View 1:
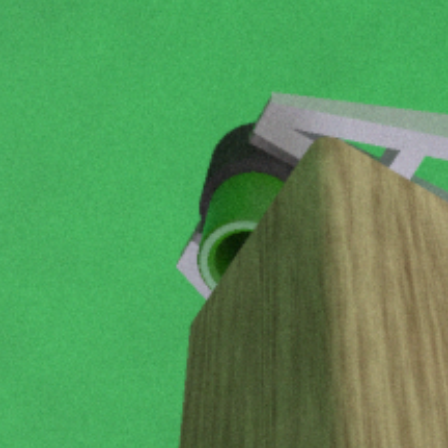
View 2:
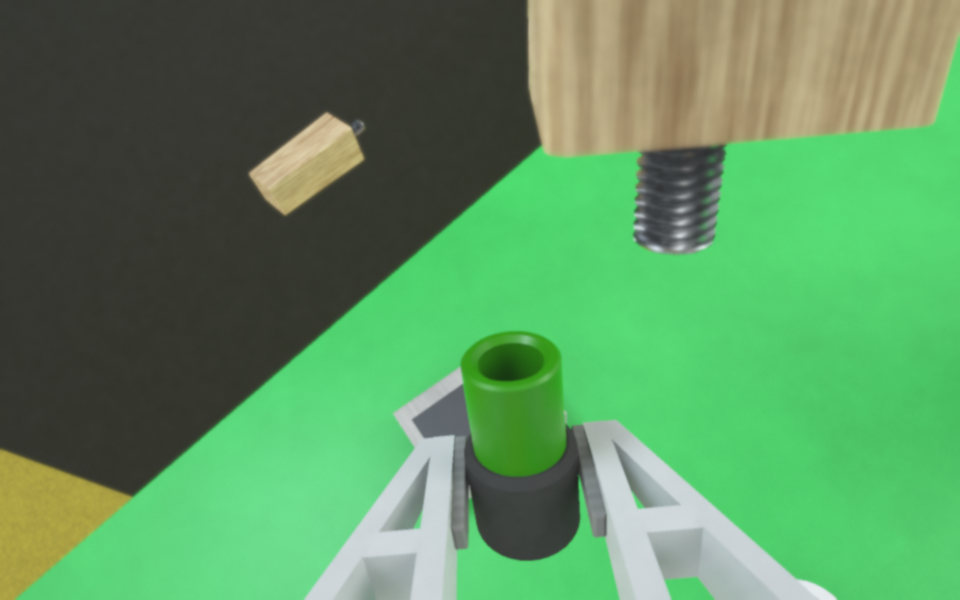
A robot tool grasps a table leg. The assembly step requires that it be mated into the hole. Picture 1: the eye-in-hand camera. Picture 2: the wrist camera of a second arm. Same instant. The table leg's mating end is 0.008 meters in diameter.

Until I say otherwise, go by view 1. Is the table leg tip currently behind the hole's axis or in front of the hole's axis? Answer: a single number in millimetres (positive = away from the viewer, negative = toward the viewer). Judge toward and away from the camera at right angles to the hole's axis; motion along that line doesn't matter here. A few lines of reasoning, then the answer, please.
View 1: tip at x=356, y=237, hole at x=246, y=263
View 2: tip at x=672, y=239, hole at x=510, y=356
Let g be the gap along the axis, d the offset away from view 1's camera, and s the offset to the right in view 1
s ≈ 12.7 mm
In view 1 it looks -4.7 mm out along the axis: 0.48 g + 0.87 d - 0.08 s = -4.7
In view 2 it looks 10.0 mm out along the axis: 0.82 g - 0.24 d - 0.52 s = 10.0
Solving: g = 16.4 mm, d = -13.3 mm
Answer: -13.3
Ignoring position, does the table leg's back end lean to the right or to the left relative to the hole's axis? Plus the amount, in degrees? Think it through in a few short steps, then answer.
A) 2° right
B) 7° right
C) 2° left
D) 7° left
Tip at x=356, y=237
30 mm back along its center line: x=372, y=397
If it were straight, that would be at x=358, y=397
The difference has a component of 13.8 px to the right
At about 11.57 px/mm, that's 13.8 / 11.57 = 1.2 mm
Its back end leans asin(1.2 / 30) = 2° that way, so its tip points to the left
Answer: A
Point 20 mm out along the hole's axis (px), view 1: x=232, y=348
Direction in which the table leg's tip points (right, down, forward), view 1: [0.01, -0.46, 0.89]
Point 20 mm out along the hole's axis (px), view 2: x=493, y=205
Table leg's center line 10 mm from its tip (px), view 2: x=681, y=139
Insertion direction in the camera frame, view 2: [0.12, 0.87, 0.48]
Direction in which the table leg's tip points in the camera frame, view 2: [0.10, 0.85, 0.51]
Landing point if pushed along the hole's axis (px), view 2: x=665, y=370
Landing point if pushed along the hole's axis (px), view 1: x=355, y=176
